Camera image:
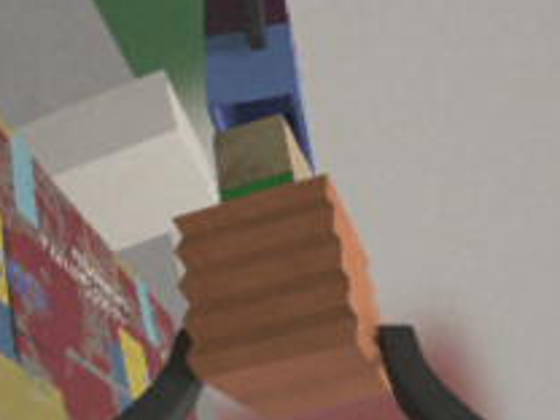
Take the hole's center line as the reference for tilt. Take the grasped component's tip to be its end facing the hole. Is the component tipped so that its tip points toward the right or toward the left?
Its tip points toward the left.

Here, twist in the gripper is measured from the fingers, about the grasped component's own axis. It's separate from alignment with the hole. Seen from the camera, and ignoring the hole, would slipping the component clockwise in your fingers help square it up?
Yes

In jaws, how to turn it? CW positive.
+15°

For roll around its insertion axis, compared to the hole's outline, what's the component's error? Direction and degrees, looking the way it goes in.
Counterclockwise 8°

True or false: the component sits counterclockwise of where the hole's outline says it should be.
True.

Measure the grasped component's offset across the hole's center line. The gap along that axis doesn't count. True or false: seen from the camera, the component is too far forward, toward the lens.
True

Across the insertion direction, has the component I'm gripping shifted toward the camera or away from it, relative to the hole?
It has shifted toward the camera.

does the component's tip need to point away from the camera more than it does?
yes
